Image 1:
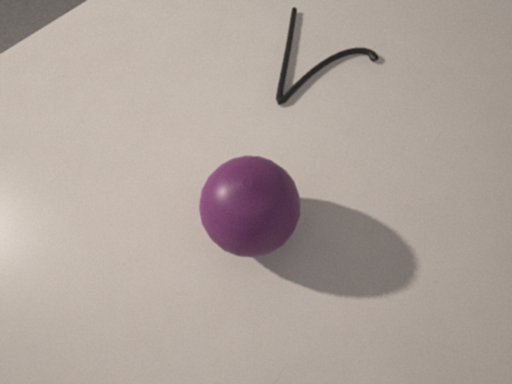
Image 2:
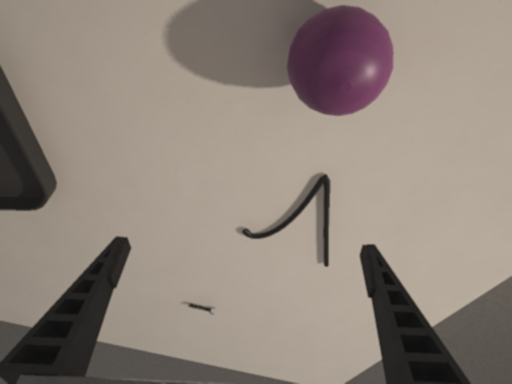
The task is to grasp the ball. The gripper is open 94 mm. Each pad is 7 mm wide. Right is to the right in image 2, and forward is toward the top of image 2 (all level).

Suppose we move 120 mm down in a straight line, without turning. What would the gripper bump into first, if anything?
The ball
